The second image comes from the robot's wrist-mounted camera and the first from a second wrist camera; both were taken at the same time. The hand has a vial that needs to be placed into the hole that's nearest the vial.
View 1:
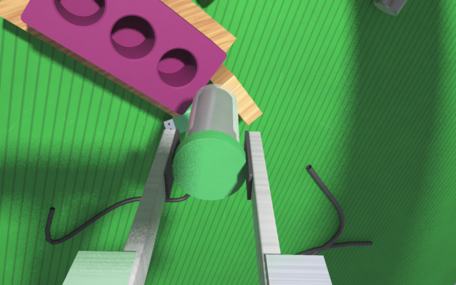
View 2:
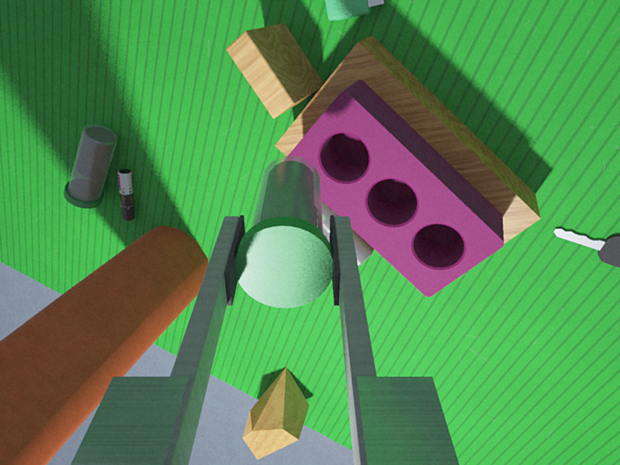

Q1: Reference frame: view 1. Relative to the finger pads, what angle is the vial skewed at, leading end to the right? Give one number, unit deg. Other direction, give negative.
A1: 0
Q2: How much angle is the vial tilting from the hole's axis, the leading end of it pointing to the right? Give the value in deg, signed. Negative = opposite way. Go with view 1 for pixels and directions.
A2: 19
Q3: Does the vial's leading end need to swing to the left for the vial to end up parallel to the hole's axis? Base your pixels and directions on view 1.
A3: Yes
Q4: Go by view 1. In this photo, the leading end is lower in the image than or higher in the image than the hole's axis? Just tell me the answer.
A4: Lower
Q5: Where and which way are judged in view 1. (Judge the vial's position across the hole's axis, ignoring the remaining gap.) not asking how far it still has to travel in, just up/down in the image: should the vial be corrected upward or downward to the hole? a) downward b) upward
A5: b
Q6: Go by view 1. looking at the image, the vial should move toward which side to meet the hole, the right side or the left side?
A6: the left side
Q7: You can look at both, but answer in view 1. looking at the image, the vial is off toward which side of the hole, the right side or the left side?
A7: the right side
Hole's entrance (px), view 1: (178, 68)
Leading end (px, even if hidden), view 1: (215, 104)
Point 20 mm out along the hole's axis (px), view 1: (185, 79)
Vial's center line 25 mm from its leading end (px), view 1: (213, 124)
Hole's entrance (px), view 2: (343, 158)
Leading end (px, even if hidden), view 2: (291, 182)
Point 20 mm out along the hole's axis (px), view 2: (332, 171)
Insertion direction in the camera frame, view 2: [0.33, -0.45, 0.83]
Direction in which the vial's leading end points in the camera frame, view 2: [0.00, -0.49, 0.87]
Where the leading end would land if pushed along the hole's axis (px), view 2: (326, 147)
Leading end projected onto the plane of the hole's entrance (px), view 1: (192, 74)
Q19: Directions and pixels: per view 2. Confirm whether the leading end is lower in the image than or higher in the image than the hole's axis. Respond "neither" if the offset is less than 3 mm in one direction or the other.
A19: Higher
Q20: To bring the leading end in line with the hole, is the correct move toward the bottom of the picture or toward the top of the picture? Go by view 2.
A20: Down
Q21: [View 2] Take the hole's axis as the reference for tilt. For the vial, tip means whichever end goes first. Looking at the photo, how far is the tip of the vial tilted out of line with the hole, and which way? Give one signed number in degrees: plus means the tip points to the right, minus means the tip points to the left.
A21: -19°
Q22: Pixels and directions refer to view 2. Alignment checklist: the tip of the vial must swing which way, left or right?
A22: right
